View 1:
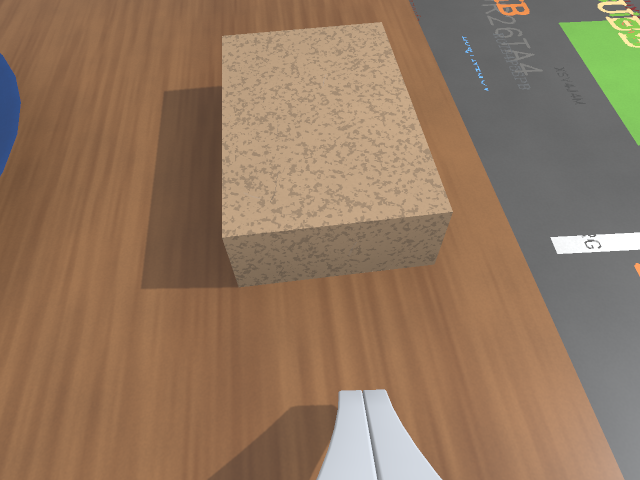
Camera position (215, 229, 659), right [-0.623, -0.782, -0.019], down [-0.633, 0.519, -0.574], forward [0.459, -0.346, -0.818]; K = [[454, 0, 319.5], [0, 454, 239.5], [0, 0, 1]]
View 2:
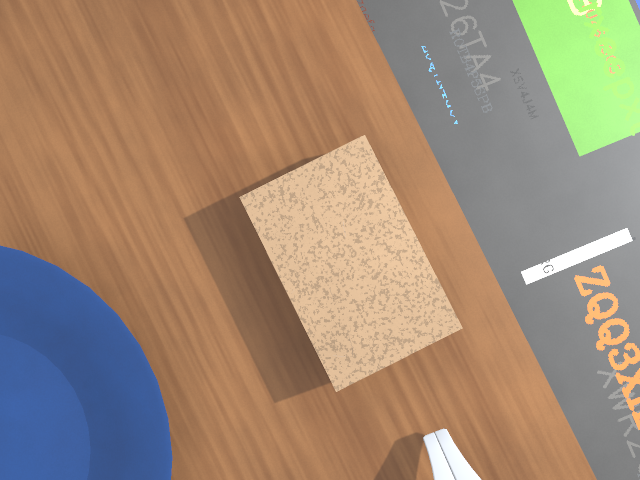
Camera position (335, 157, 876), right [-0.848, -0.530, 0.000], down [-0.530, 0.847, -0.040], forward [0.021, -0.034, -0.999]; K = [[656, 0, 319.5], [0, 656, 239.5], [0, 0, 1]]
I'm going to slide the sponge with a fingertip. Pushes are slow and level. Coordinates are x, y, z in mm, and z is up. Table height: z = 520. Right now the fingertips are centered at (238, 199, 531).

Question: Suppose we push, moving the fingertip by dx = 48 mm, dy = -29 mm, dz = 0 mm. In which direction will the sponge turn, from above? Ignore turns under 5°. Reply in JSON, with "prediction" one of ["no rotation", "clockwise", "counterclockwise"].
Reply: {"prediction": "no rotation"}

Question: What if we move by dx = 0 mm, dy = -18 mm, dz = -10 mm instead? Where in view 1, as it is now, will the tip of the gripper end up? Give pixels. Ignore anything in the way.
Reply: (403, 368)

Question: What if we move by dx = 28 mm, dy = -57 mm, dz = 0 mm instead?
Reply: (430, 228)
